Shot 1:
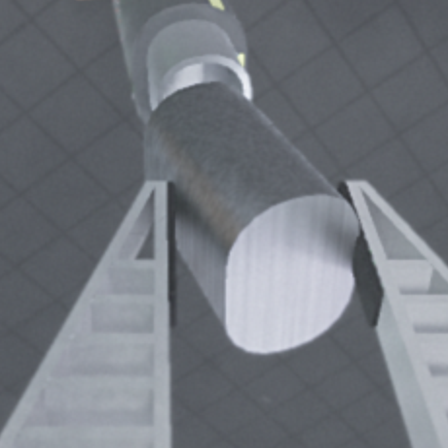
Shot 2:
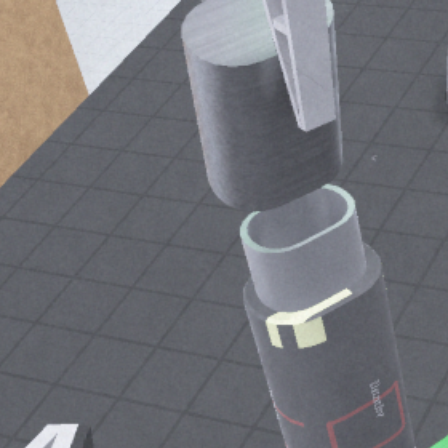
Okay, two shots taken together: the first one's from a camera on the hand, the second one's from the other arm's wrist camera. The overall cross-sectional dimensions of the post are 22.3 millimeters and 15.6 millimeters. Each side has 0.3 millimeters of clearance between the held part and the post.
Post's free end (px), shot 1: (204, 115)
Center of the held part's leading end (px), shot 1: (198, 152)
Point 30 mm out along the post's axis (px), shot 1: (242, 222)
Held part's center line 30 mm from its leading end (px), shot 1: (283, 265)
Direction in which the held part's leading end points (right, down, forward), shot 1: [-0.33, -0.50, 0.80]
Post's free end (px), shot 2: (297, 217)
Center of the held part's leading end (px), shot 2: (276, 168)
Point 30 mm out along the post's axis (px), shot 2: (263, 76)
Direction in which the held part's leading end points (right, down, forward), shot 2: [0.01, 0.58, 0.82]
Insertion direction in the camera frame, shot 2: [0.14, 0.70, 0.70]
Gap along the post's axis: 10.1 mm
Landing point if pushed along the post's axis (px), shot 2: (286, 212)
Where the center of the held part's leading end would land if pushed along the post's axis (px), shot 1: (188, 120)

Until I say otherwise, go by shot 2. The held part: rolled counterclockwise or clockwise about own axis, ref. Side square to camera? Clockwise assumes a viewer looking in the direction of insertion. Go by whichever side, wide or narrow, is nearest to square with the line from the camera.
Counterclockwise

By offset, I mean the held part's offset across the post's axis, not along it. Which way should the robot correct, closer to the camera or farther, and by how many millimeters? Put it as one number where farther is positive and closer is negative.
-2.3 mm

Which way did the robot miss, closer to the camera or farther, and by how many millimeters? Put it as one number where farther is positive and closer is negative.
+2.3 mm

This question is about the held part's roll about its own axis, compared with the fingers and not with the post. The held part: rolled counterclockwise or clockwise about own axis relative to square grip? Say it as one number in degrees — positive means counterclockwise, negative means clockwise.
+1.8

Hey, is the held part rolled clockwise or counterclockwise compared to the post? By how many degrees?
Clockwise, 2.1°

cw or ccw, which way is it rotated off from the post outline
cw

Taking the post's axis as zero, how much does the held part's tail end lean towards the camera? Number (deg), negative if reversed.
+10.6

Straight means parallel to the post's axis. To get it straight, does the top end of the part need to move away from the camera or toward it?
Away

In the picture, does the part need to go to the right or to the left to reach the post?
It needs to go to the right.

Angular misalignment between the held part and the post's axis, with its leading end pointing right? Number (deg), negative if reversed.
-5.1

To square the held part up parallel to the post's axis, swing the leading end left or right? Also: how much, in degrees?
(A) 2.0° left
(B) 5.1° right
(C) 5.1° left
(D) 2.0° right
B
